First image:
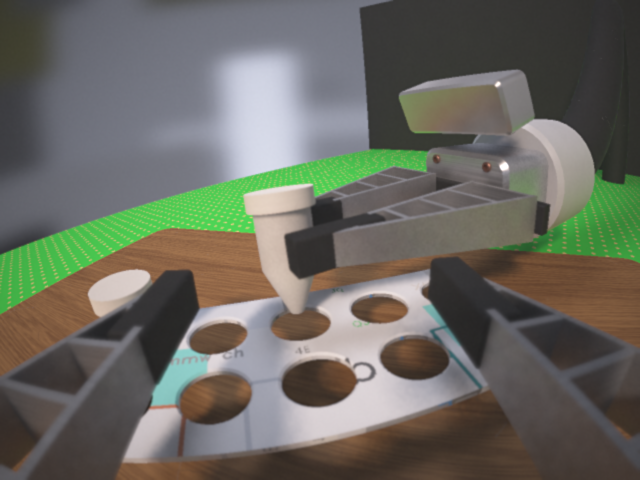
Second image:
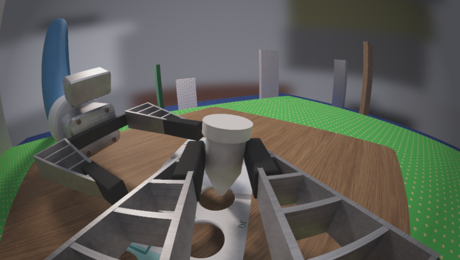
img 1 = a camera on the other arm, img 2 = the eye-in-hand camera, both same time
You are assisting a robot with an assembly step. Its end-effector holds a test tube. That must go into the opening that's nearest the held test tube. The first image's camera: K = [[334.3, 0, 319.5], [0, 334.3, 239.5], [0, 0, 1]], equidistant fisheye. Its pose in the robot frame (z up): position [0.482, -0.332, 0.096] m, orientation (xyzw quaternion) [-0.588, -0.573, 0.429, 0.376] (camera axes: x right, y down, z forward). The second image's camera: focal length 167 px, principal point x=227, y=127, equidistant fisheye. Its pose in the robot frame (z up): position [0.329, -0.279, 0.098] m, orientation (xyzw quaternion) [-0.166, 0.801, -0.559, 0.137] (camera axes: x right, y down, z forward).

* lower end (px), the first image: x=297, y=311
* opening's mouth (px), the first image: x=300, y=321
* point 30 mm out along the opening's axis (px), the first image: x=292, y=252
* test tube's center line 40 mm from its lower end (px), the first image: x=281, y=212
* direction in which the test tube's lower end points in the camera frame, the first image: [0.13, 0.96, 0.23]
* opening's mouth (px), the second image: x=216, y=196
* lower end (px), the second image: x=220, y=193
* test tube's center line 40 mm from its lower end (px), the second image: x=226, y=136
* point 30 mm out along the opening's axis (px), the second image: x=212, y=157
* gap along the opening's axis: 3.2 mm
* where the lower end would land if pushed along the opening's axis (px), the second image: x=220, y=196
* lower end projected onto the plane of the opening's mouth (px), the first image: x=298, y=317

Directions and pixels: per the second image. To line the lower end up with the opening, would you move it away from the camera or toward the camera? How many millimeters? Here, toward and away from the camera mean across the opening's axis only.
away, 0.5 mm

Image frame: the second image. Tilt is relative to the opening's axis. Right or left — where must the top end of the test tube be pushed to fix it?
It must be pushed to the left.

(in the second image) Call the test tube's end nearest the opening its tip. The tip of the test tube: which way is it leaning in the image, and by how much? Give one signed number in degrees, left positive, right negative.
8°

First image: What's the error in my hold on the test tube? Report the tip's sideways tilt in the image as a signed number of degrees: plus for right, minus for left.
2°

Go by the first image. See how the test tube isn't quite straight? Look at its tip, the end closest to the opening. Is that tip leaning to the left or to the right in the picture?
Right
